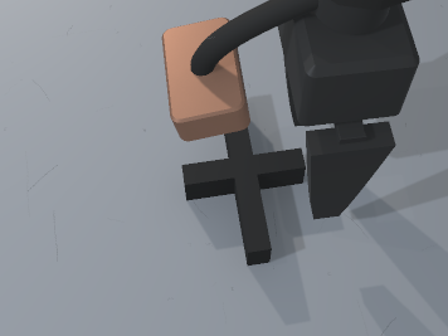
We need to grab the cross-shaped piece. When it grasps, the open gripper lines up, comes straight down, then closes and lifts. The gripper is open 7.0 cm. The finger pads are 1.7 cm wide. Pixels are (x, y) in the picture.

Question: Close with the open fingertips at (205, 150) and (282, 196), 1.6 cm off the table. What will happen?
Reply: It's held firmly, and lifts cleanly.
